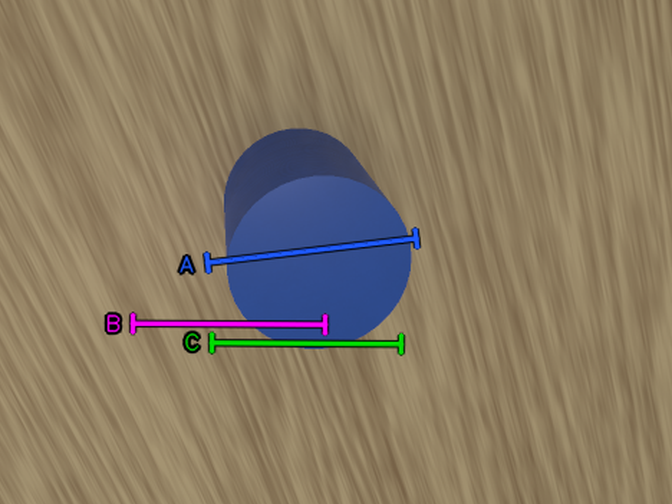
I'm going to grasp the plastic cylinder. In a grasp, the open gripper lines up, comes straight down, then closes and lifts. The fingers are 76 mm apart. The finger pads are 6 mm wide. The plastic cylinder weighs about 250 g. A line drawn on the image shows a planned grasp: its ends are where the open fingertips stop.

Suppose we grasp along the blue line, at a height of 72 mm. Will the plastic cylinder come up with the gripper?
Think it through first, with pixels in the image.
Open fingertips: (207, 262) and (416, 238)
Way in: clear.
The fingers overlap it by 17 mm from their tips.
Width at the pads: 62 mm
Once gripped, the pads press on it head-on.
Weight: about 250 g
Center of mass: (305, 229), 2 mm horizontally from the middle of where it's gripped
The pads can hold that.
Answer: Yes.
